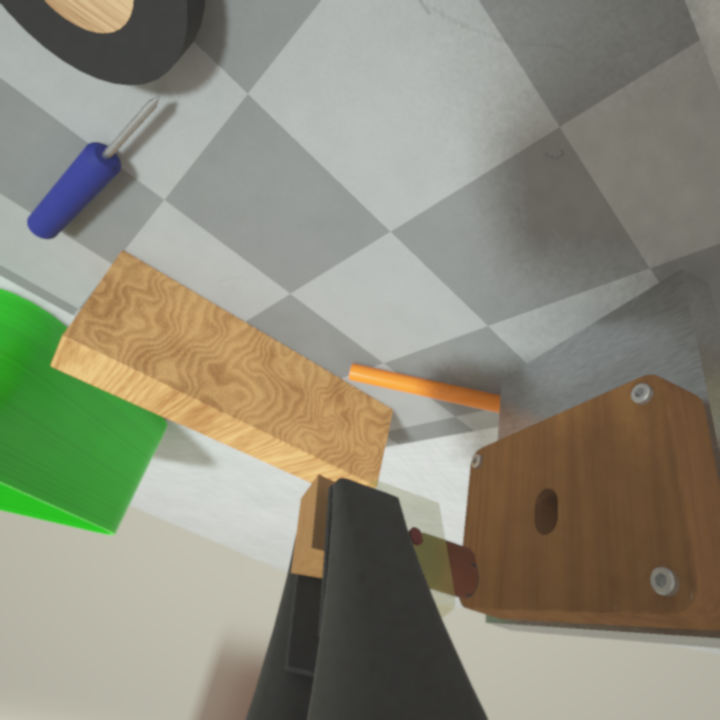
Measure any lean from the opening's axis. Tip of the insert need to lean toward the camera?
Yes
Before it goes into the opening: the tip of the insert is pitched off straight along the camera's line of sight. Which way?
Away from the lens
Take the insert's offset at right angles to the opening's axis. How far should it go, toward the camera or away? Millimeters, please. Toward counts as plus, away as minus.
-1 mm
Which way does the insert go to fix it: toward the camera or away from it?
Away from the camera, 1 mm.
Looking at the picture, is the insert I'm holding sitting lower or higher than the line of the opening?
lower
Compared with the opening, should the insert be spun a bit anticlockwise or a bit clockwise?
clockwise
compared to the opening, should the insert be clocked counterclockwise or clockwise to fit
clockwise
